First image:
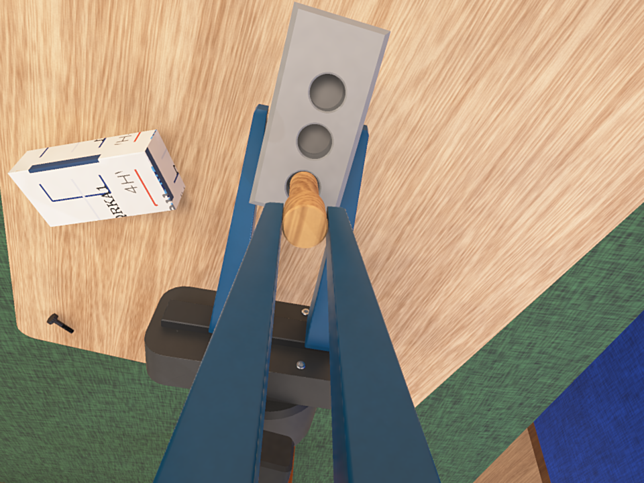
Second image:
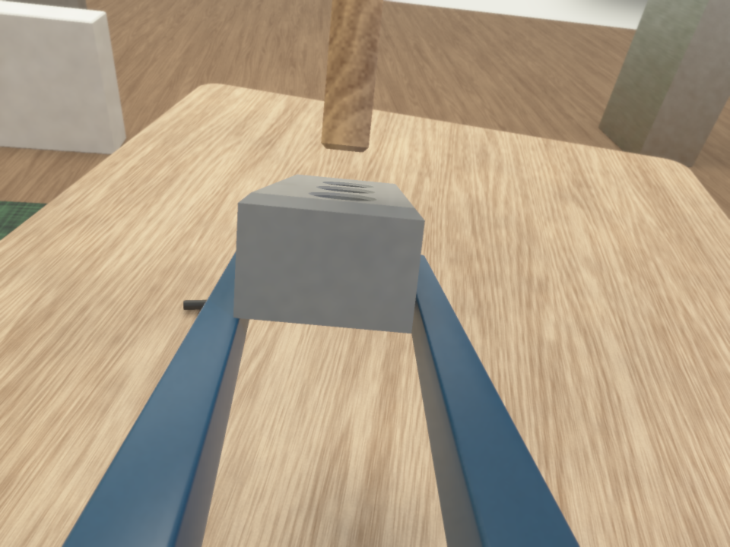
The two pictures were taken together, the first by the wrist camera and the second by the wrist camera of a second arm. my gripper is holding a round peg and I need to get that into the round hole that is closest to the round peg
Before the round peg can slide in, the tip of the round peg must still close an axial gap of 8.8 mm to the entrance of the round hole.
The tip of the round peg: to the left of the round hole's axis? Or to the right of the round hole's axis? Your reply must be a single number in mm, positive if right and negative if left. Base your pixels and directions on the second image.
0
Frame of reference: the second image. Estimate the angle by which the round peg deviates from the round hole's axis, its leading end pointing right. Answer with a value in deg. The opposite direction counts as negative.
0
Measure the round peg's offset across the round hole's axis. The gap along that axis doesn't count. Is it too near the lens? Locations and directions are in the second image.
No
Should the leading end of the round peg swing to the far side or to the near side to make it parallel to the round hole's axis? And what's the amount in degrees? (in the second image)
0 degrees
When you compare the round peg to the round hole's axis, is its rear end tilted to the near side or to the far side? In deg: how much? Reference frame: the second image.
0 degrees
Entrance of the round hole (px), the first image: (302, 187)
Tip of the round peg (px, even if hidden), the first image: (303, 184)
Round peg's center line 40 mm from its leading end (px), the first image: (304, 219)
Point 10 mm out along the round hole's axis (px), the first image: (302, 194)
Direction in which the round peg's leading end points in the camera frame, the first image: [-0.05, -0.35, 0.93]
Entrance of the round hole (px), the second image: (342, 196)
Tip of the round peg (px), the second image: (344, 150)
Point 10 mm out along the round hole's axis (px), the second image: (346, 144)
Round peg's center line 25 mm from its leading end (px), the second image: (356, 16)
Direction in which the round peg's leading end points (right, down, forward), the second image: [-0.10, 0.97, 0.23]
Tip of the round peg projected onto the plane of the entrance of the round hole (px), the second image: (340, 194)
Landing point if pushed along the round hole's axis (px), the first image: (303, 178)
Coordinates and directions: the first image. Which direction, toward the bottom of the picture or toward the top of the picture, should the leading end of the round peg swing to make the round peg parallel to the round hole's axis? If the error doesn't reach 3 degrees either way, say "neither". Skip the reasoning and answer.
neither
